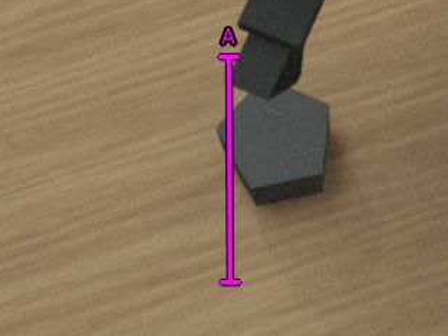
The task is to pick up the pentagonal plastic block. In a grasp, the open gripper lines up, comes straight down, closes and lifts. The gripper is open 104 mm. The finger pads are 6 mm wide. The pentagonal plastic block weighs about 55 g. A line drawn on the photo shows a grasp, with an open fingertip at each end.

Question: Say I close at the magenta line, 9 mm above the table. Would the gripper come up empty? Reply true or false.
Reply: true
